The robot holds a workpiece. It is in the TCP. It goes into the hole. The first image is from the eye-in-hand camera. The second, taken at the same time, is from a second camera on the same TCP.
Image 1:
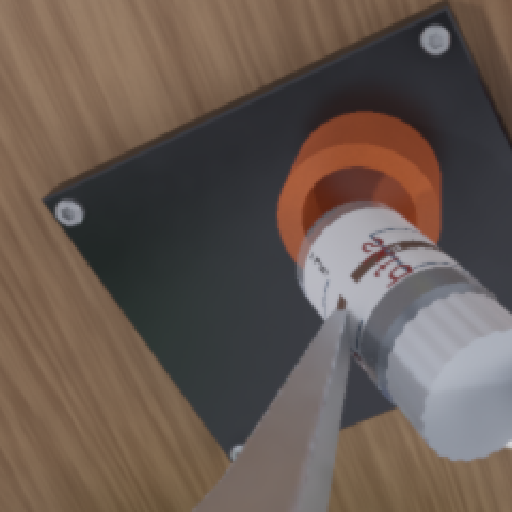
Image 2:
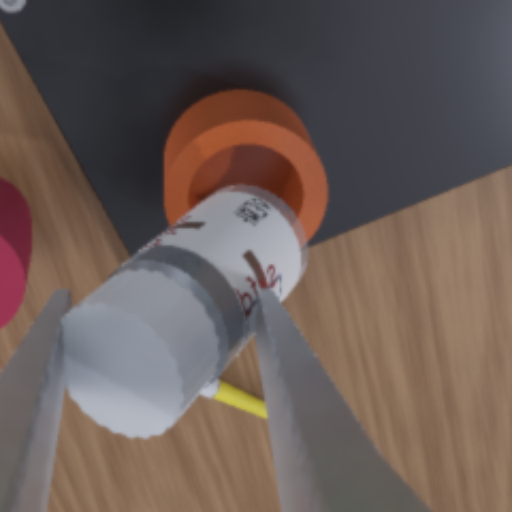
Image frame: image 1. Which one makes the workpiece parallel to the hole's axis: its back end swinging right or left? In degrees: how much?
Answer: 29° left
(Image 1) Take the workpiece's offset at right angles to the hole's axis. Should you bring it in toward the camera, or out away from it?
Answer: Out away from it
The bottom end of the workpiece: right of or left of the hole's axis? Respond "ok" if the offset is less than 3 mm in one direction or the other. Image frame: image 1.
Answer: ok
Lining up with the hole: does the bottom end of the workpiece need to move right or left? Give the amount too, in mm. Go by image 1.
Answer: 0.4 mm right
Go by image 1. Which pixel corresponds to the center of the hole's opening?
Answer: (359, 220)
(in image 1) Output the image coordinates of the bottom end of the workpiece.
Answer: (350, 252)
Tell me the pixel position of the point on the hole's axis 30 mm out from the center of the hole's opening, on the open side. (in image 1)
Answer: (345, 288)
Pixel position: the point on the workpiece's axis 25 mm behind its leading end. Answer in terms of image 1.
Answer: (407, 311)
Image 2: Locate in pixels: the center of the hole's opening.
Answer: (245, 197)
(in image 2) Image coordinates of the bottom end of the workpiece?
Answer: (254, 238)
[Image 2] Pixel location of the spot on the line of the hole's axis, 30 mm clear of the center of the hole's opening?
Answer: (260, 264)
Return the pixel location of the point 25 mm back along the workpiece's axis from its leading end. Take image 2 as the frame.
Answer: (197, 292)
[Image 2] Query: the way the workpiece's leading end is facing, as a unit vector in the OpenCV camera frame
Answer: [0.49, -0.33, 0.81]
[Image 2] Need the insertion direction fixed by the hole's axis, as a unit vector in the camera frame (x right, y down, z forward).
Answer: [0.00, -0.40, 0.92]
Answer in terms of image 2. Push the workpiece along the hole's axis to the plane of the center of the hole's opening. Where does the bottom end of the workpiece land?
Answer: (246, 201)
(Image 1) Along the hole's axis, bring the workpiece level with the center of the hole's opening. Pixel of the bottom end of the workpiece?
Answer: (358, 216)
